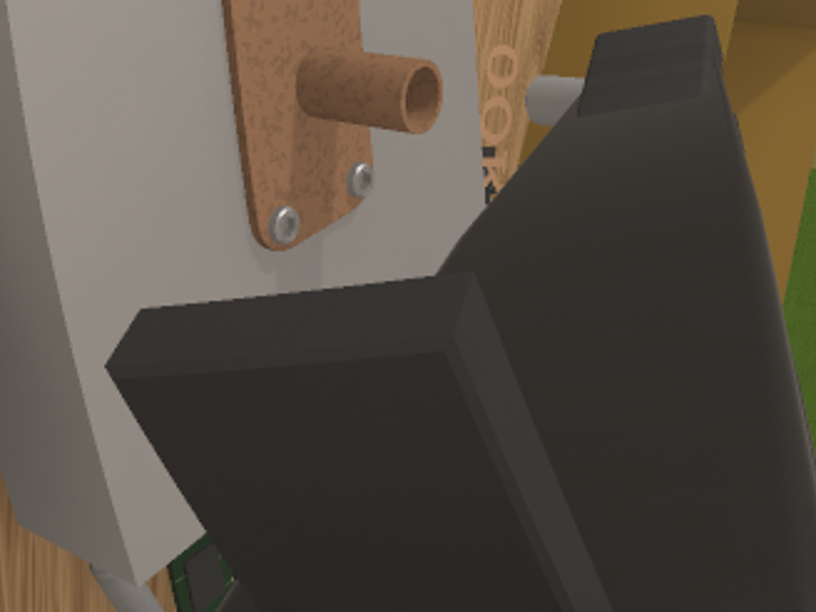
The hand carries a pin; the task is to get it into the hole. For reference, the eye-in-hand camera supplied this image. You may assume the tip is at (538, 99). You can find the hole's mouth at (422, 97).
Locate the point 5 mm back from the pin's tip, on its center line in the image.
(561, 101)
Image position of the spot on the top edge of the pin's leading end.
(540, 79)
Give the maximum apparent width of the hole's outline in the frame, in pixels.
61
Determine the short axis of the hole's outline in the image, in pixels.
33
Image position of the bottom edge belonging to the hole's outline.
(418, 127)
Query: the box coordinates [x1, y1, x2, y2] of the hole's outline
[405, 67, 439, 127]
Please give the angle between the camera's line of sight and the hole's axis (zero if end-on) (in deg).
56.6
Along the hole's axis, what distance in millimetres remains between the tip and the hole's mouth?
15.4 mm
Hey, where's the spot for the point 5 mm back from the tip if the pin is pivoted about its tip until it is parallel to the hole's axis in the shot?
(564, 103)
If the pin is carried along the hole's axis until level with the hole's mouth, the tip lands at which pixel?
(460, 89)
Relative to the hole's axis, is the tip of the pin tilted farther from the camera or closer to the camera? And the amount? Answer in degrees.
10.6 deg farther
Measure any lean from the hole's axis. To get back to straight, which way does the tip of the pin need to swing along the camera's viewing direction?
Toward the camera
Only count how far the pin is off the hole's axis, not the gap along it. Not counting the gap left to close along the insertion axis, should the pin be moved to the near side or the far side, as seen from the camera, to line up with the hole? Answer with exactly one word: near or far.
near
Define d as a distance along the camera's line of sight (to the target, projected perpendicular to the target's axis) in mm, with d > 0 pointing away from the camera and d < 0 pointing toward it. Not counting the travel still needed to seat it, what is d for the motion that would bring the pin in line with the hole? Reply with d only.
-11.5
